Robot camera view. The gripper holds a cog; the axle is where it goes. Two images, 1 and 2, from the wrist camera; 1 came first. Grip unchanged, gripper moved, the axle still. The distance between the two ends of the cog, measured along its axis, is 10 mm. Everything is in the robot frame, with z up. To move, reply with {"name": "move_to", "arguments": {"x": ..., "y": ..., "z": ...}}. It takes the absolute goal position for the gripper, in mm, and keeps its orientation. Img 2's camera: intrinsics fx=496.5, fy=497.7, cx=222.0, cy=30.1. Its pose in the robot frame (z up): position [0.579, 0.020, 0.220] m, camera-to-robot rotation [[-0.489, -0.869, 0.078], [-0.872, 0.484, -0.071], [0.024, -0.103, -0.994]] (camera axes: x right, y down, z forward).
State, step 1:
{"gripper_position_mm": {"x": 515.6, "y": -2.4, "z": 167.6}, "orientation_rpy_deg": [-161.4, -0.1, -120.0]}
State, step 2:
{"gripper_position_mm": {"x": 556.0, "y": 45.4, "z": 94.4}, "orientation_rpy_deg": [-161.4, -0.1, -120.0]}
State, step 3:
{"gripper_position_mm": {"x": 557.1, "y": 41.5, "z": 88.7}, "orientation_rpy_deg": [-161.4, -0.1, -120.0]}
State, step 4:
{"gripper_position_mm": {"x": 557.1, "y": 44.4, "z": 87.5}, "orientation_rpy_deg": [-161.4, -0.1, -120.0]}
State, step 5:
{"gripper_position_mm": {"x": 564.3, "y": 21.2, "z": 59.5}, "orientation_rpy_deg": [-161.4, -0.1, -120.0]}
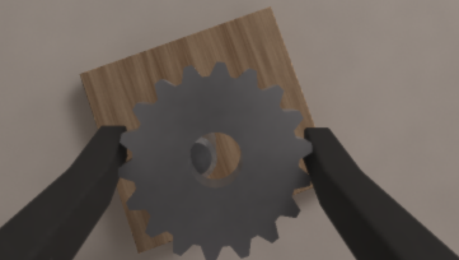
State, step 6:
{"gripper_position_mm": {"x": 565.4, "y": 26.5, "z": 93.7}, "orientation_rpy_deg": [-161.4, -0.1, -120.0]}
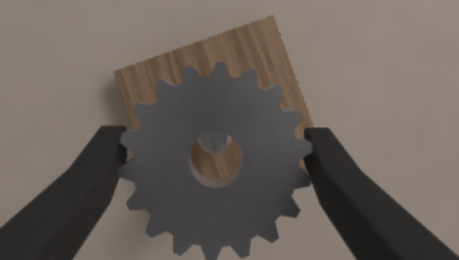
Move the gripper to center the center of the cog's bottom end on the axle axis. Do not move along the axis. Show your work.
Now at {"x": 565.4, "y": 26.5, "z": 93.7}
Move by {"x": -0.1, "y": -0.1, "z": 0.0}
x: 565.4 - 0.1 = 565.3
y: 26.5 - 0.1 = 26.4
z: 93.7 + 0.0 = 93.7
=> {"name": "move_to", "arguments": {"x": 565.3, "y": 26.4, "z": 93.7}}
